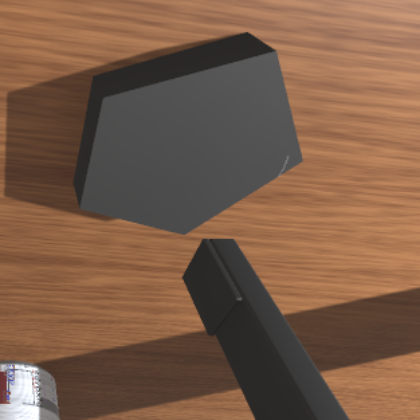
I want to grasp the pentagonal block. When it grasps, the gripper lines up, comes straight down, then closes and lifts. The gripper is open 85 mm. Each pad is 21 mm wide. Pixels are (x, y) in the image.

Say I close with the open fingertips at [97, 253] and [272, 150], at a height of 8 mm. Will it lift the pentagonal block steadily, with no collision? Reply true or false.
false
